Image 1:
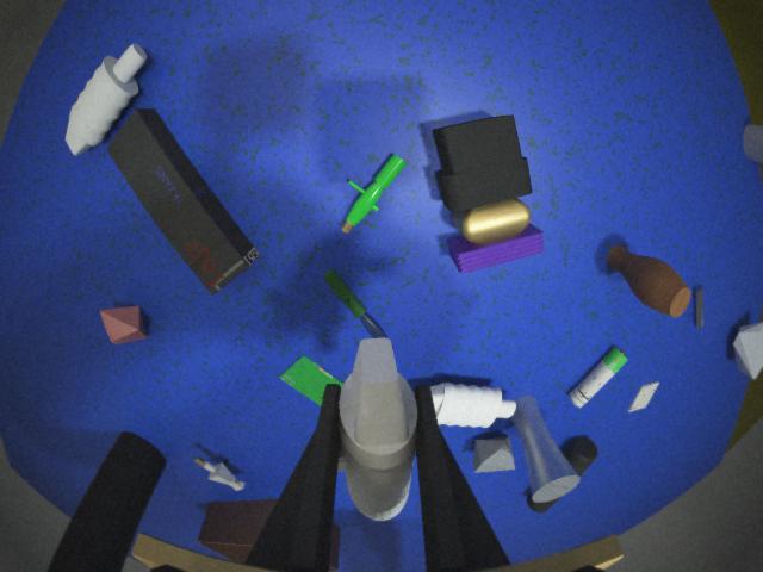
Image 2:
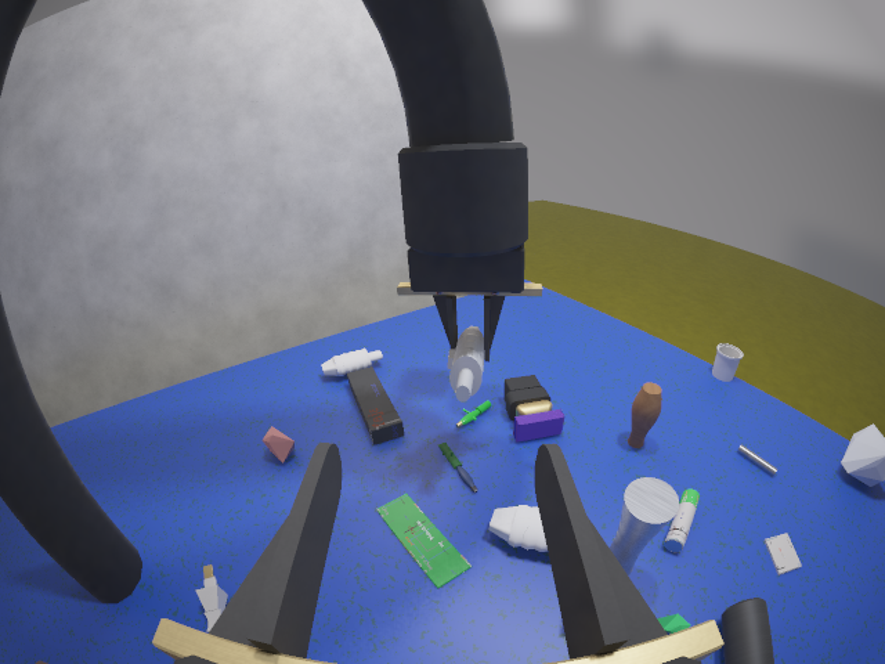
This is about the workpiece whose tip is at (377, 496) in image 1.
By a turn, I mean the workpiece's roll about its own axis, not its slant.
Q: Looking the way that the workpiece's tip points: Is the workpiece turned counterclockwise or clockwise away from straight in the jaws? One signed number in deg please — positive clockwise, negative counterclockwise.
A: -6
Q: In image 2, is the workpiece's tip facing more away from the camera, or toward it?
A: toward
